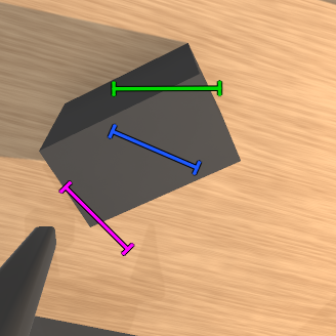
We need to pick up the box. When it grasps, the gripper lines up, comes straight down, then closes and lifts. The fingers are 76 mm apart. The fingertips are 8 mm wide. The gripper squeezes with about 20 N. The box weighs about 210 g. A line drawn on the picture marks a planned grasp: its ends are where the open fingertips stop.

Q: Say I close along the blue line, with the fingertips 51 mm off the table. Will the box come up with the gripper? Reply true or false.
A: false
